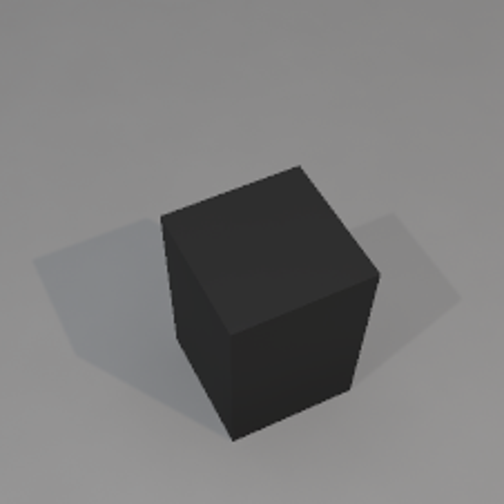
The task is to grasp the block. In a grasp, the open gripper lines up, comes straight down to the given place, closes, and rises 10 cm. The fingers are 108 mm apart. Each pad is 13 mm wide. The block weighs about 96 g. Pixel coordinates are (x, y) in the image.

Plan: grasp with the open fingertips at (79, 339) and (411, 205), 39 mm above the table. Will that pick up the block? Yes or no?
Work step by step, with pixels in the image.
Way in: clear.
The fingers overlap it by 19 mm from their tips.
Width at the pads: 42 mm
Once gripped, the pads press on it head-on.
Weight: about 96 g
Center of mass: (264, 311), 9 mm horizontally from the middle of where it's gripped
The pads can hold that.
Answer: Yes
